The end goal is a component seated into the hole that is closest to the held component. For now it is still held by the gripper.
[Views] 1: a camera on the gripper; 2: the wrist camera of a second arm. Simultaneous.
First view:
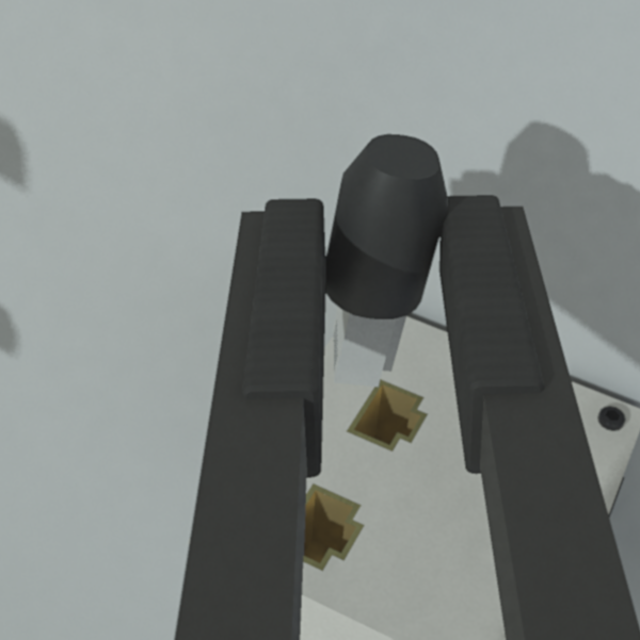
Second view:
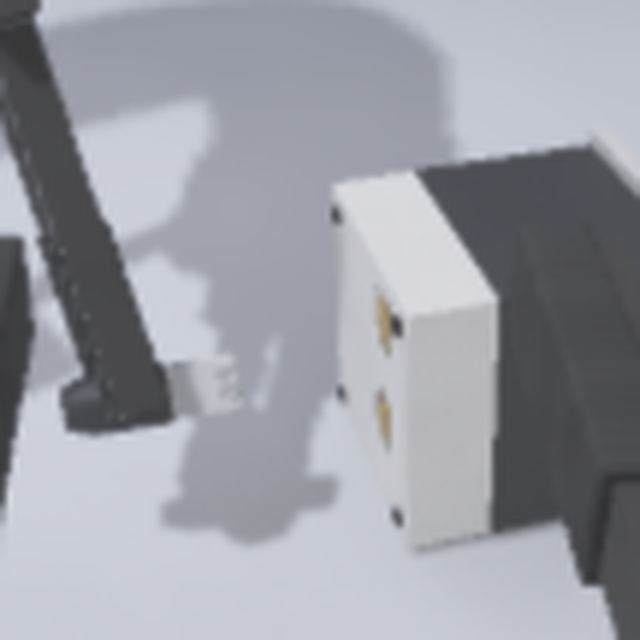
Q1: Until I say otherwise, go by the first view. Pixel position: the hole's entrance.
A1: (317,525)
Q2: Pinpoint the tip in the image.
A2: (354,357)
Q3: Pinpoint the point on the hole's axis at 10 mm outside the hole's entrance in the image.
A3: (320,490)
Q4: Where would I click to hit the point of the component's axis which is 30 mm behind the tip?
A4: (391,206)
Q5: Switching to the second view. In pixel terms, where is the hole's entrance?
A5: (384,322)
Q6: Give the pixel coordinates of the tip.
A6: (236,380)
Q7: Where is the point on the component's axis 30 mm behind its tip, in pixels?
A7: (101,403)
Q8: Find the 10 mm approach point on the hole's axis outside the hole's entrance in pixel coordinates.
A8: (340,330)
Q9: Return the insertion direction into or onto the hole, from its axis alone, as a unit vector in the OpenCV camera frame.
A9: [0.98, -0.16, 0.15]
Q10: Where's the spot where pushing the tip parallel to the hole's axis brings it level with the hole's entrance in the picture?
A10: (384,354)
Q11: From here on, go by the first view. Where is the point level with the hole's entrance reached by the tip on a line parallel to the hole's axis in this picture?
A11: (341,488)
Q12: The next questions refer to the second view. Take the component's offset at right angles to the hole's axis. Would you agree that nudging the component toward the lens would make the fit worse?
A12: No
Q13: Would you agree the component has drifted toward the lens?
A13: No
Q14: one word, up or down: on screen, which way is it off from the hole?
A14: down
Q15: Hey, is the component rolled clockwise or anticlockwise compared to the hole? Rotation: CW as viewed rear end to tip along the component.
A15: Anticlockwise
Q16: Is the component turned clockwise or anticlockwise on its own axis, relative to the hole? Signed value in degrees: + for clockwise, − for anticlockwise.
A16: -27.2
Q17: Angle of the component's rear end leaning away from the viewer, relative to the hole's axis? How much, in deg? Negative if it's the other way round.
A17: 5.6
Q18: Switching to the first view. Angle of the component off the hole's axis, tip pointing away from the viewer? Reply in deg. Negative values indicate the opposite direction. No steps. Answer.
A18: -1.4
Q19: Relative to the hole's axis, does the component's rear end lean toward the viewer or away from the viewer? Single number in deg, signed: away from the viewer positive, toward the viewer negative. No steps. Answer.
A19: 1.4
